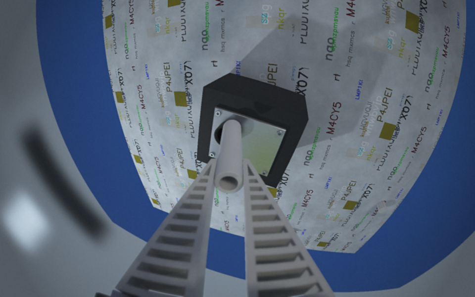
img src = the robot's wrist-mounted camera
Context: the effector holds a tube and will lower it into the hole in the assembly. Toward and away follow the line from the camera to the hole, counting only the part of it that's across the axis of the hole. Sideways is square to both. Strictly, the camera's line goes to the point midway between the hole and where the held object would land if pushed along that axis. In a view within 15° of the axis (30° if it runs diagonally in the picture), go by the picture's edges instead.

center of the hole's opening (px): x=225, y=137
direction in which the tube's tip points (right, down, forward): [0.00, -0.50, 0.86]
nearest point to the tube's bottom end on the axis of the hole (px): x=224, y=138
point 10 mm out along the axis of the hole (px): x=222, y=141
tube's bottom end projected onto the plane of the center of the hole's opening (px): x=232, y=126
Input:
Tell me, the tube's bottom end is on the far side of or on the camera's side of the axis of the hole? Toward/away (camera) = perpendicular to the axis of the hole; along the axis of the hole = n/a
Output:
camera's side
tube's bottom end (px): x=232, y=128
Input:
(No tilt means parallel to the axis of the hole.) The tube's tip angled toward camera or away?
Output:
away
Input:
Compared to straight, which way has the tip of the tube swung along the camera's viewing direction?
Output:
Away from the camera
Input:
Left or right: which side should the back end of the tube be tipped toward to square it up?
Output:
Left
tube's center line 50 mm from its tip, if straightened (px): x=213, y=154
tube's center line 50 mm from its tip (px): x=230, y=152
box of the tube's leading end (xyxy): [223, 119, 241, 136]
